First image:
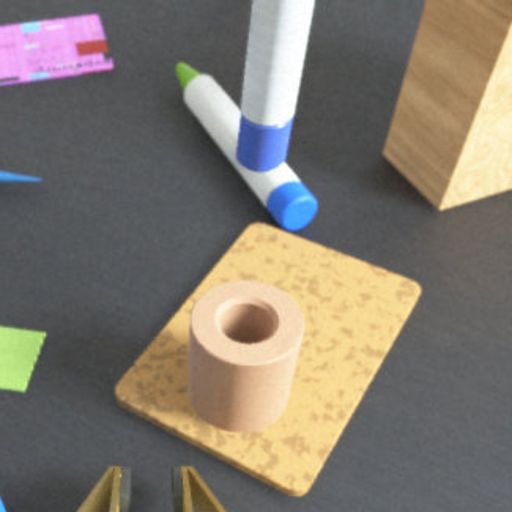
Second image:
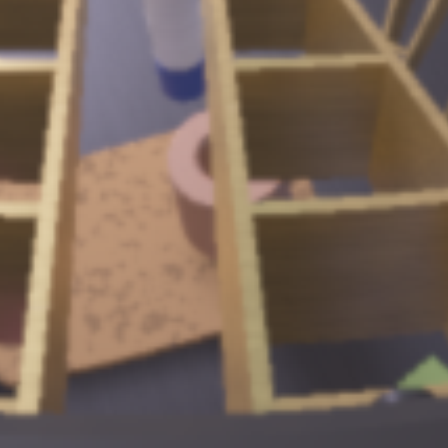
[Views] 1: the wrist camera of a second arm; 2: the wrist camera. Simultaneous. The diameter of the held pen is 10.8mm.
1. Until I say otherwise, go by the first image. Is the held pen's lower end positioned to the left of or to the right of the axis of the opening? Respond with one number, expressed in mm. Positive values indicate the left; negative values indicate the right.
1.6
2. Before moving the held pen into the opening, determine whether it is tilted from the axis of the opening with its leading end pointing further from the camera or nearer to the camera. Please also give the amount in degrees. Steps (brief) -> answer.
If it were straight, the held pen would be seen about 55° from end-on
It's seen about 54° from end-on
Its top leans 55 - 54 = 1° nearer to the camera, so its leading end points further from the camera
Answer: 1° further
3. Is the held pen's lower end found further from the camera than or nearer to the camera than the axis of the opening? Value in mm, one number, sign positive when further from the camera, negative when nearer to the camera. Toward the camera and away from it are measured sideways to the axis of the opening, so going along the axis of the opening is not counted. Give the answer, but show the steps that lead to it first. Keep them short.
The first image: leading end at (259, 159), opening at (246, 319)
The second image: leading end at (186, 83), opening at (228, 155)
Let g be the gap along the axis, d the offset away from the first image's camera, and s the offset to the right in the first image
s ≈ -1.6 mm
In the first image it looks 35.4 mm out along the axis: 0.67 g + 0.74 d = 35.4
In the second image it looks 16.5 mm out along the axis: 0.51 g - 0.47 d + 0.72 s = 16.5
Solving: g = 42.9 mm, d = 9.0 mm
Answer: 9.0
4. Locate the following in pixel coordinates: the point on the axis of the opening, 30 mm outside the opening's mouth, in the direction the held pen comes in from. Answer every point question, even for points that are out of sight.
(258, 232)
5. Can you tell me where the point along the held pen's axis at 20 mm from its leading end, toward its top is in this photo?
(272, 74)
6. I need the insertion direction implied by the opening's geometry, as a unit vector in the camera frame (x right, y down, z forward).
[0.04, 0.60, 0.80]
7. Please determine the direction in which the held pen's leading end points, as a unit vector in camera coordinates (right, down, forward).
[0.02, 0.58, 0.81]
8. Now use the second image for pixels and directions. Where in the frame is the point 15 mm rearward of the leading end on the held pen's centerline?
(178, 40)
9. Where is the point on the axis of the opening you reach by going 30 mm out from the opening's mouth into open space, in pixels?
(218, 89)
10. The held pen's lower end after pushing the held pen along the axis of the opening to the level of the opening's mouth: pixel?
(204, 180)
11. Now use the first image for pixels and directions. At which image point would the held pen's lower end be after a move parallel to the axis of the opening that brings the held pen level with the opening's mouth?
(243, 294)
